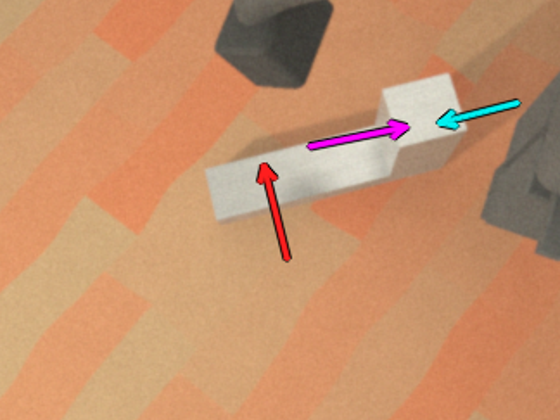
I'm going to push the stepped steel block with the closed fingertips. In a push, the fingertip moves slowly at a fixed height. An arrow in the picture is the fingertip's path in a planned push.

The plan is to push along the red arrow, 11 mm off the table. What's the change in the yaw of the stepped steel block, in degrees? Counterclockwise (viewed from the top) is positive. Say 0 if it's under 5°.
-29
